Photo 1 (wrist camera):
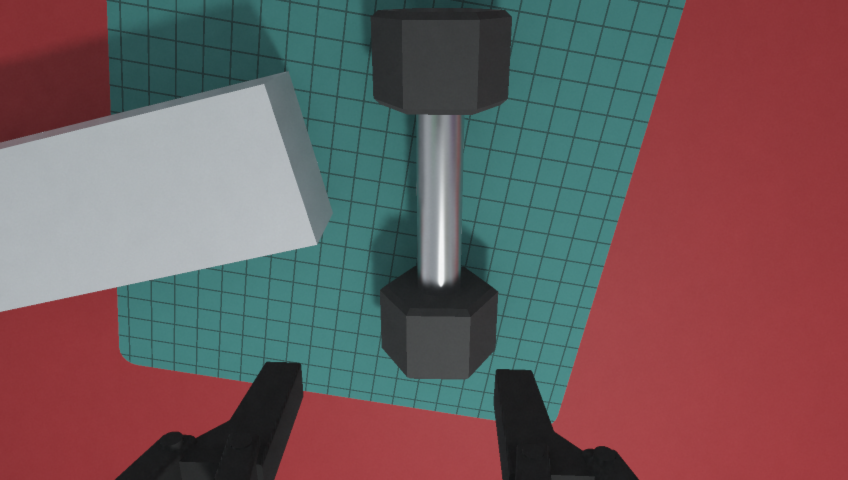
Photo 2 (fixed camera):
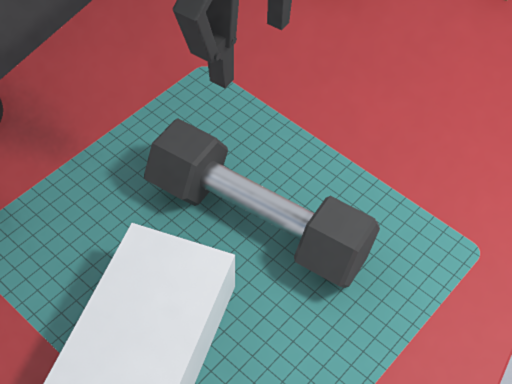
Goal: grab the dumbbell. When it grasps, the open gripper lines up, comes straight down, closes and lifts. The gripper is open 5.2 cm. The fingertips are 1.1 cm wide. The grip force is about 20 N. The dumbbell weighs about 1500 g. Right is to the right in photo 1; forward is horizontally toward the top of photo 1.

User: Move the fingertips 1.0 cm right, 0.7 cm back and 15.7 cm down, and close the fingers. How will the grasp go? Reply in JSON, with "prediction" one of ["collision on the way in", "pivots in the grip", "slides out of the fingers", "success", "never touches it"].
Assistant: {"prediction": "slides out of the fingers"}

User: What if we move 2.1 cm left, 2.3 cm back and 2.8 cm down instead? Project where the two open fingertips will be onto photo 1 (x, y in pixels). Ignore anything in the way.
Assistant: [264, 387] and [422, 393]

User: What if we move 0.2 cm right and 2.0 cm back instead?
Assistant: [314, 439] and [498, 445]
